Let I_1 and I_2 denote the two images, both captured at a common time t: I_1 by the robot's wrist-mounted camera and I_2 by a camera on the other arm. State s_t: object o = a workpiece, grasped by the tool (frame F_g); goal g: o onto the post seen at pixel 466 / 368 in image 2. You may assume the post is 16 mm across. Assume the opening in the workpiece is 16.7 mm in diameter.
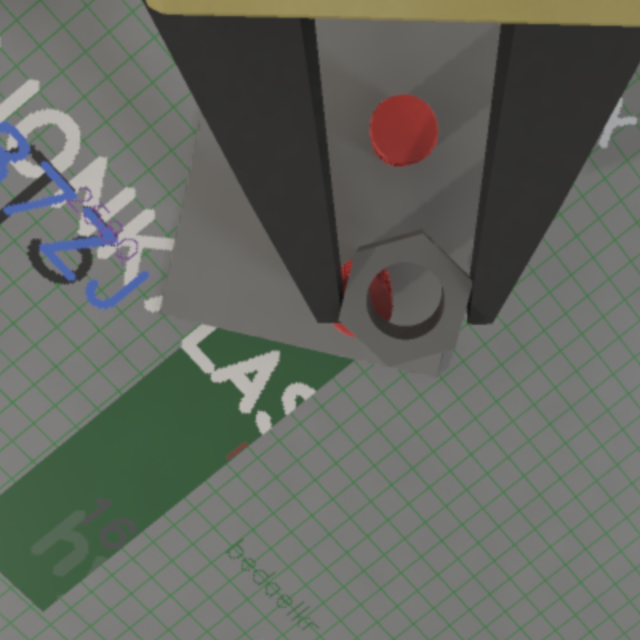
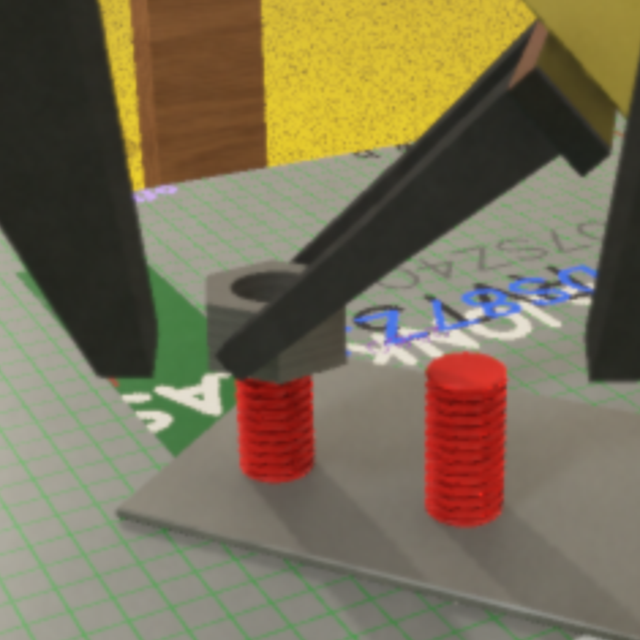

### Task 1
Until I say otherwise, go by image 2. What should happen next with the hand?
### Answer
Swing the workpiece's upper end 2 deg toward the camera, pivoting on its bottom. Move the workpiece 36.0 mm right and 6.4 mm toward the camera. Then slide it straight on.
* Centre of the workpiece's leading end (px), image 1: [405, 290]
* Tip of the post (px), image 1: [404, 129]
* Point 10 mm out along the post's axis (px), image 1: [406, 125]
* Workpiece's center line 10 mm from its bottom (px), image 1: [405, 298]
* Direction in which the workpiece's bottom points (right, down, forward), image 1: [-0.04, -0.16, 0.99]
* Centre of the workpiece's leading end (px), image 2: [276, 352]
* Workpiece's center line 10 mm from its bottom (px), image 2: [275, 304]
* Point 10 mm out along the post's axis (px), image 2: [467, 320]
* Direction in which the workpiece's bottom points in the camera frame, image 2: [-0.02, 0.93, 0.37]
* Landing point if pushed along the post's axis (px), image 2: [276, 356]
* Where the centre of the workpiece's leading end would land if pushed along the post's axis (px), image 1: [405, 290]
